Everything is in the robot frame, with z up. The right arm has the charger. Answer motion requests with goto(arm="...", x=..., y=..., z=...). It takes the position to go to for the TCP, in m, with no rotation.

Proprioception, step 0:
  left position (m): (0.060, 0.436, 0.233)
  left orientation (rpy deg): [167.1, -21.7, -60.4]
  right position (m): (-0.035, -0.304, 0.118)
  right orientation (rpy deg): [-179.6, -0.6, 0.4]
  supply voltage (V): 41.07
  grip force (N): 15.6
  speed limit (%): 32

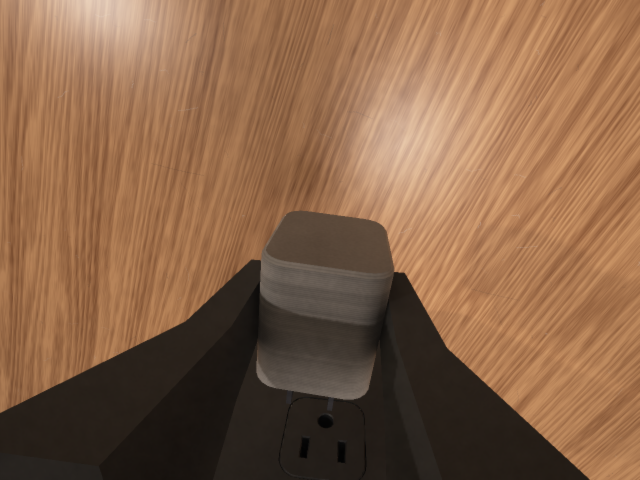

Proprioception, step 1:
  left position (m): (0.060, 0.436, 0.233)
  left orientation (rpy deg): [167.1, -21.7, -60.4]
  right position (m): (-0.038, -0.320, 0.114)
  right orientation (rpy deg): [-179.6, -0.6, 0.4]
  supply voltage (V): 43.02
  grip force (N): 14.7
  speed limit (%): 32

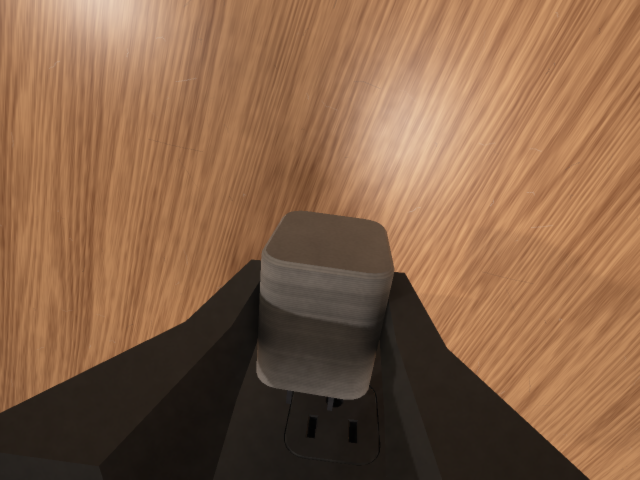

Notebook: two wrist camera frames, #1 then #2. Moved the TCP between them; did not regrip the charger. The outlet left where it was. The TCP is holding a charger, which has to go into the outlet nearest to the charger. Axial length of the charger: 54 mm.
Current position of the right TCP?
(-0.038, -0.320, 0.114)

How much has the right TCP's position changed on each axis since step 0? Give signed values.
(-0.003, -0.016, -0.004)
